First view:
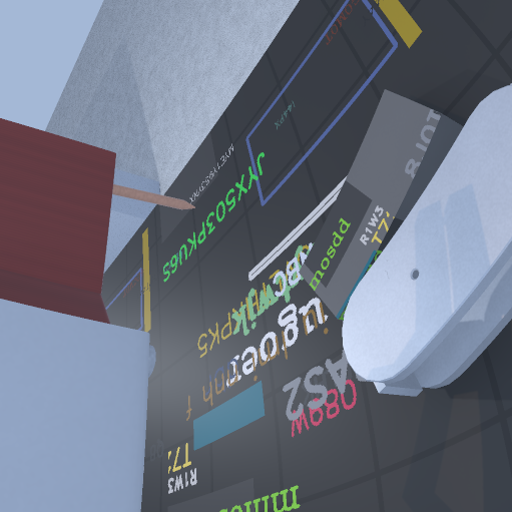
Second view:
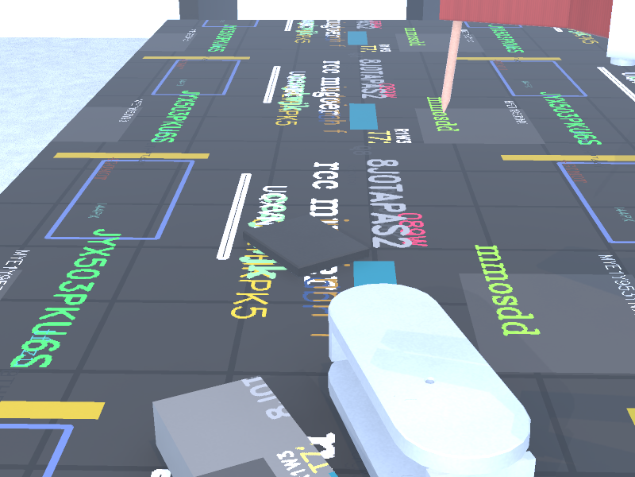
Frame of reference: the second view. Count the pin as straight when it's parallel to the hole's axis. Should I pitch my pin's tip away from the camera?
Yes.

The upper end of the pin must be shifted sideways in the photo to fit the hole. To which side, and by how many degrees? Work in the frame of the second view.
Left, 6°

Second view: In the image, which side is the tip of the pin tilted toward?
Left

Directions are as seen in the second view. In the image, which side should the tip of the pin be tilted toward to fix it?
Right
